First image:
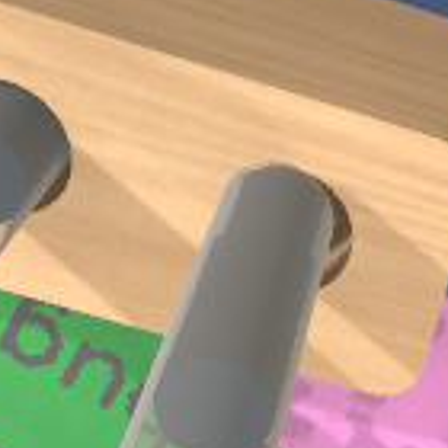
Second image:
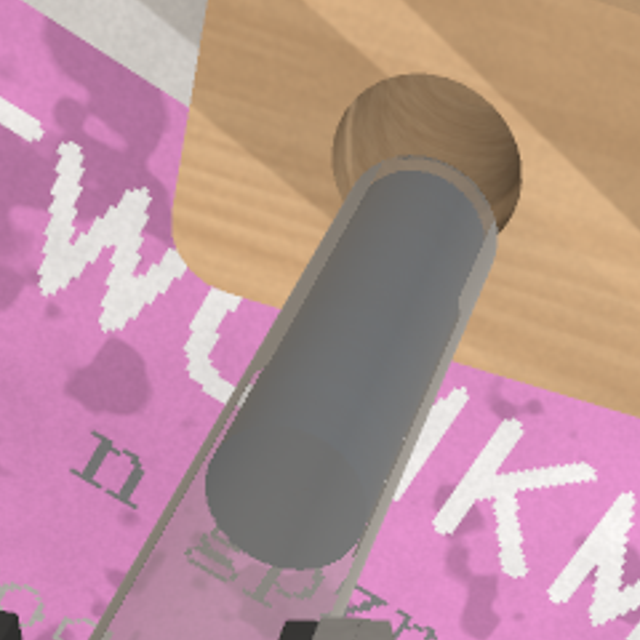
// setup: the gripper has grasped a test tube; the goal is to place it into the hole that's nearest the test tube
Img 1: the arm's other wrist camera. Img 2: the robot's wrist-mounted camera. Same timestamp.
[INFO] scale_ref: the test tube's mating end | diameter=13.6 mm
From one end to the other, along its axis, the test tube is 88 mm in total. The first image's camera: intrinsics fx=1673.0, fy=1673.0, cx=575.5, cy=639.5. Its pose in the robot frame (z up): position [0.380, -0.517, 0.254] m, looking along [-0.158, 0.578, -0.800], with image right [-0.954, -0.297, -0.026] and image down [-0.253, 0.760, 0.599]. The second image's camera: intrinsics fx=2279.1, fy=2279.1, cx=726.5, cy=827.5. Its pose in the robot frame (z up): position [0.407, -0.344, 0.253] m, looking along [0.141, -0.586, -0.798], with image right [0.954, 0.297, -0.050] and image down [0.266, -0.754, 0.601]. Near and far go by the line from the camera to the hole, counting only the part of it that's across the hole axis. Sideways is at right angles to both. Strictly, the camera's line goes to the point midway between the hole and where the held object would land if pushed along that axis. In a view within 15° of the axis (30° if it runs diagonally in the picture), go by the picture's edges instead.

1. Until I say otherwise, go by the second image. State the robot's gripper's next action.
Swing the test tube's rear end 2.1 degrees to the right, pivoting on its tip. Shift the test tube 1.5 mm to the left and 3.5 mm nearer to the camera. Then push it straight in.
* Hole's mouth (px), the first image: (285, 232)
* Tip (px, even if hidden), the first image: (277, 213)
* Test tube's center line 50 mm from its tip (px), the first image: (212, 416)
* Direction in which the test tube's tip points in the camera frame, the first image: [-0.02, -0.59, 0.80]
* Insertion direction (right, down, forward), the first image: [0.03, -0.60, 0.80]
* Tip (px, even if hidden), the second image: (422, 226)
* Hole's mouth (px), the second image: (427, 168)
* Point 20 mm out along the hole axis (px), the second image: (388, 260)
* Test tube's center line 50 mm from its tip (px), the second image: (281, 507)
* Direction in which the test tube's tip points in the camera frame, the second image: [0.09, -0.60, 0.79]
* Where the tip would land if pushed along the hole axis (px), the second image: (429, 211)
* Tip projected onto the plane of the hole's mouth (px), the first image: (282, 202)
